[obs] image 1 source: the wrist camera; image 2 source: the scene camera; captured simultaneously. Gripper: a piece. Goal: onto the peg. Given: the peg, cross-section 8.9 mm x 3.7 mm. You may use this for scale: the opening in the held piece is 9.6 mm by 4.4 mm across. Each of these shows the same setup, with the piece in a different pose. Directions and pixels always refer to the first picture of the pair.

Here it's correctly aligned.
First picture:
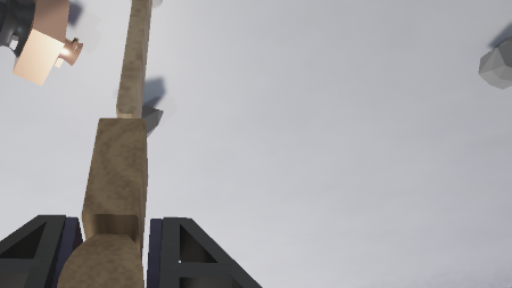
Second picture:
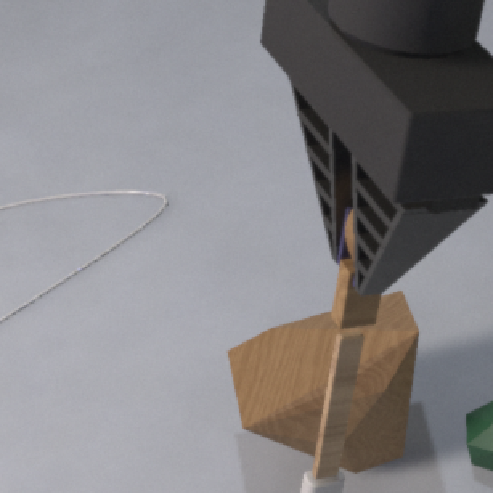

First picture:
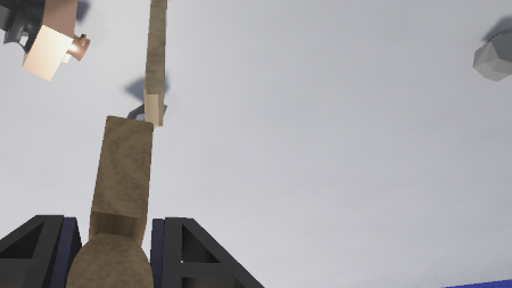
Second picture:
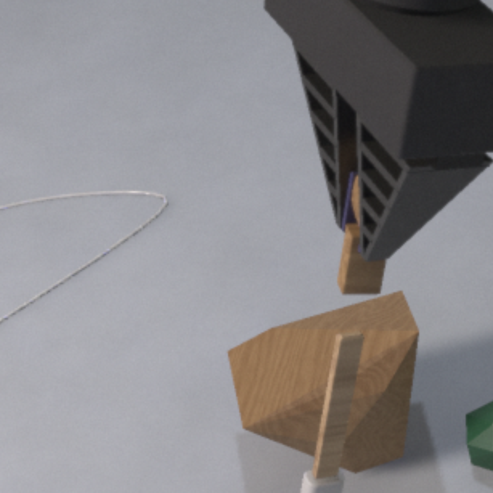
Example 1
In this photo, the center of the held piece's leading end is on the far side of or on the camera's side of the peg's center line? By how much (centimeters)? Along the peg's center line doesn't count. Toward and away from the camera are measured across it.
0.18 cm to the camera's side

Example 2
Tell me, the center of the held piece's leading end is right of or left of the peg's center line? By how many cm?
0.45 cm left

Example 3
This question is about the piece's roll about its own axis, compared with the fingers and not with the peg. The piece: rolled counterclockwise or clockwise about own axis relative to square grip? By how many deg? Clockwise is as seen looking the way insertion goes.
10° clockwise

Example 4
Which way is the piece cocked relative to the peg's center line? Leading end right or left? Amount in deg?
1° right
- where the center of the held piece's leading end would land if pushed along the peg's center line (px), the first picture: (131,99)

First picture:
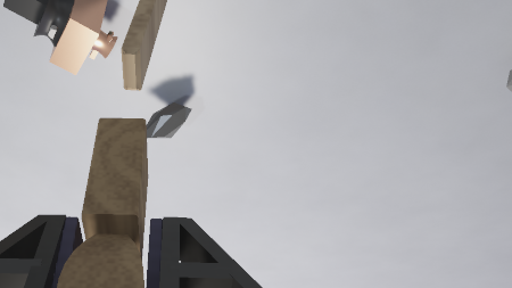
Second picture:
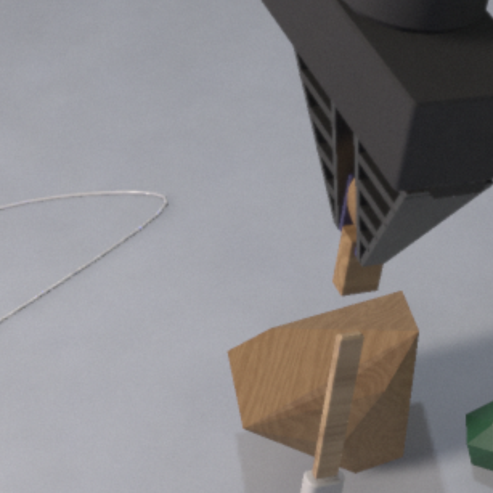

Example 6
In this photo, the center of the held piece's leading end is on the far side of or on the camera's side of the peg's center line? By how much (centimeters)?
0.21 cm to the far side

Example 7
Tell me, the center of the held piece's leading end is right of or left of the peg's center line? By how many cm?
0.32 cm right

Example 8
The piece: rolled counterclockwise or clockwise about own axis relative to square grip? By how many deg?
0°

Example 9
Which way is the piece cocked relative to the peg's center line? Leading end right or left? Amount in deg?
6° left
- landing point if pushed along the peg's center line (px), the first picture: (143,86)

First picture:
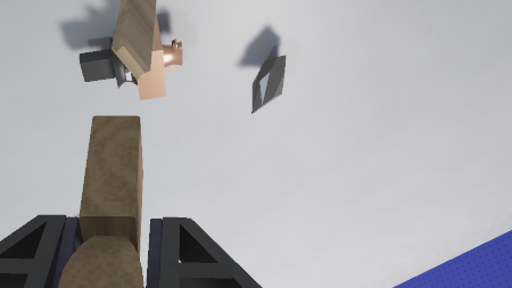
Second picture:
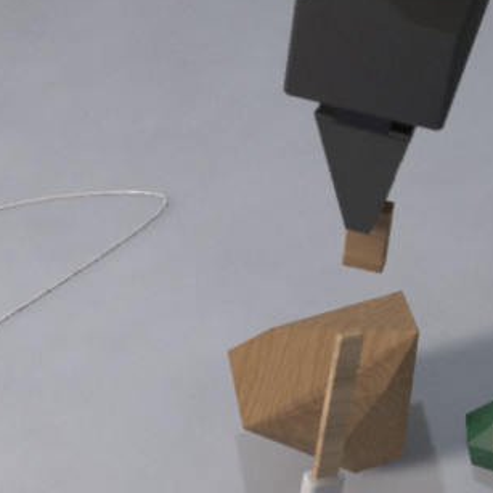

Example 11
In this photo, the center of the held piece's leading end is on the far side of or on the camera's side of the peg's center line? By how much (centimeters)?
0.01 cm to the camera's side

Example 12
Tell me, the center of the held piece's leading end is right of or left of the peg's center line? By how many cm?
0.01 cm left

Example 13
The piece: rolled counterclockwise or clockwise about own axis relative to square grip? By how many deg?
0°

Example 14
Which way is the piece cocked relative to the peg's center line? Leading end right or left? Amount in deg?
2° left
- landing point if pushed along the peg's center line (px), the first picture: (130,61)

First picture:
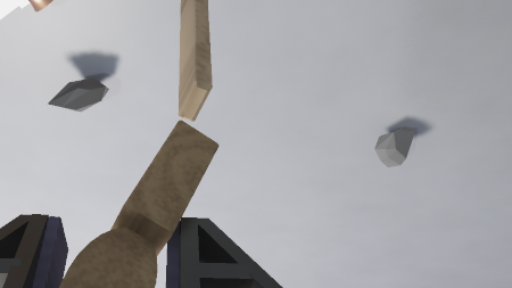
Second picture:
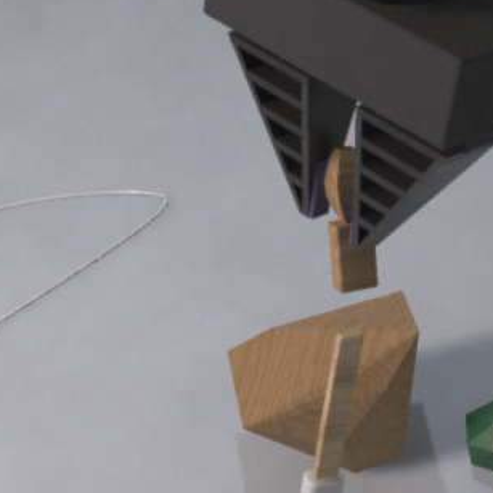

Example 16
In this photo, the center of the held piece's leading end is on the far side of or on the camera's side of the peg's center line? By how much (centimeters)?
0.08 cm to the camera's side

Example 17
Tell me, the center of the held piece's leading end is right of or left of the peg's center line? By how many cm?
0.20 cm left

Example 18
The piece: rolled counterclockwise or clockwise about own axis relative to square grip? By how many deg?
24° clockwise

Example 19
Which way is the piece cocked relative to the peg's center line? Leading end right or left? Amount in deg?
19° right
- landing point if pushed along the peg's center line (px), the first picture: (184,100)
